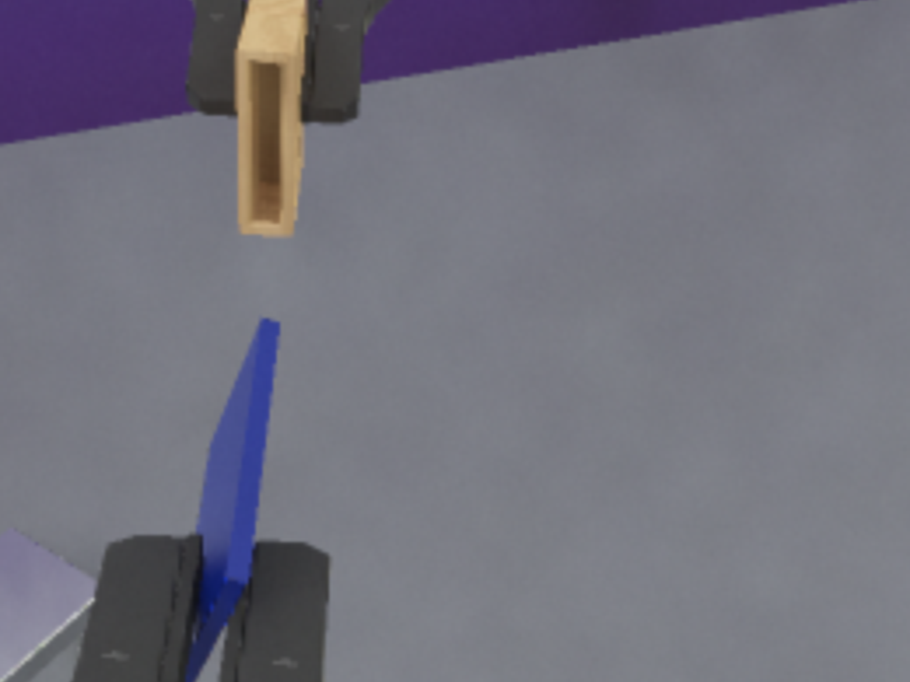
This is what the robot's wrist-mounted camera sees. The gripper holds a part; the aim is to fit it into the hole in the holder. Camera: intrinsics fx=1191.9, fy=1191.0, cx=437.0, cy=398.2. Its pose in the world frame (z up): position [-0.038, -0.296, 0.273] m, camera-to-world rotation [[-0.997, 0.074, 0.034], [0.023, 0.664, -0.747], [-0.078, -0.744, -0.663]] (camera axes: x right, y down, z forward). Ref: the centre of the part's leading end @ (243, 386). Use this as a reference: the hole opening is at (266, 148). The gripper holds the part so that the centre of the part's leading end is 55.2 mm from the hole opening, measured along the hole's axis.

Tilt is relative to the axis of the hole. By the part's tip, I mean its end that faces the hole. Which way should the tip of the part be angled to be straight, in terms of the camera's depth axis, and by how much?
Away from the camera, 10°

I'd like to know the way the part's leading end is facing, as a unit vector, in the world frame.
[-0.04, -0.99, 0.15]

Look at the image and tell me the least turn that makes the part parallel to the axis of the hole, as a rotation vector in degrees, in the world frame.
[10, 0, 2]

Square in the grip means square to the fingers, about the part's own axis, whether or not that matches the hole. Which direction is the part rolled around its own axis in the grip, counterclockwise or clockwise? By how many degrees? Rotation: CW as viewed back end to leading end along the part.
16 degrees clockwise

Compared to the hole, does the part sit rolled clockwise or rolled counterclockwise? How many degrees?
16 degrees clockwise

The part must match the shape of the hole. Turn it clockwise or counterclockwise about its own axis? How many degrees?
16 degrees counterclockwise

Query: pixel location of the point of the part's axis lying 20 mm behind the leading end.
(221, 535)

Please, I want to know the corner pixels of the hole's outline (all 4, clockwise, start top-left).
(250, 63), (282, 66), (280, 225), (251, 223)

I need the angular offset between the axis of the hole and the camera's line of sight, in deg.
29

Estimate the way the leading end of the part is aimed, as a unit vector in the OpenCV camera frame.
[0.01, -0.77, 0.64]

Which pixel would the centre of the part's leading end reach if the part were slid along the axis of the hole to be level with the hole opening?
(281, 150)
